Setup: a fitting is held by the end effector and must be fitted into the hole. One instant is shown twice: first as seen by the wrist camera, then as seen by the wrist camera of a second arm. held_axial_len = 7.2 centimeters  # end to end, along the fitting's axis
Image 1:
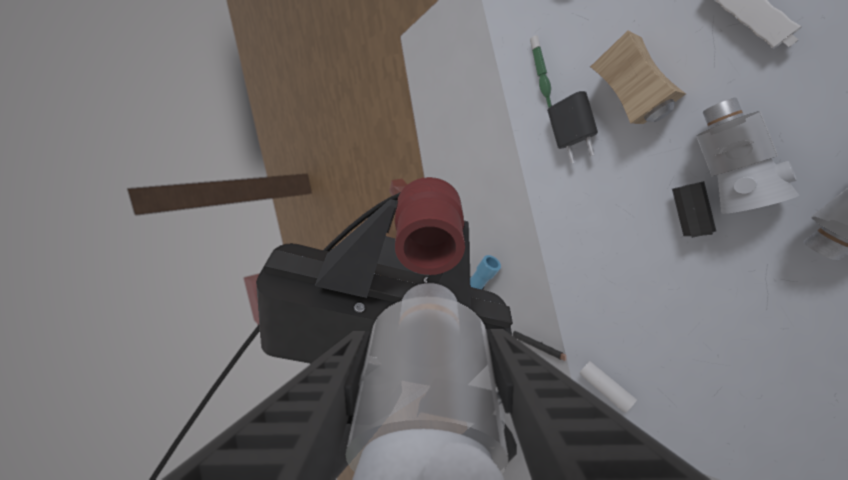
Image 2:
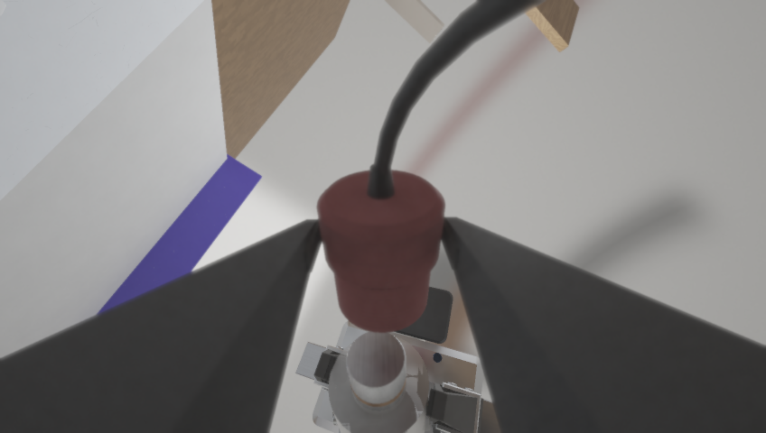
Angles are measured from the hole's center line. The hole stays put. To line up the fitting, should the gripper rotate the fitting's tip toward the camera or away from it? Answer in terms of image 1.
Rotate the tip 2.7° toward the camera.

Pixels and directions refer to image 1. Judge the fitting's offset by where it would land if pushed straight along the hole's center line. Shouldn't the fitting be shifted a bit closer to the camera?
Yes

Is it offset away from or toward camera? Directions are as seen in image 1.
Away

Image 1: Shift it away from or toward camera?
Toward
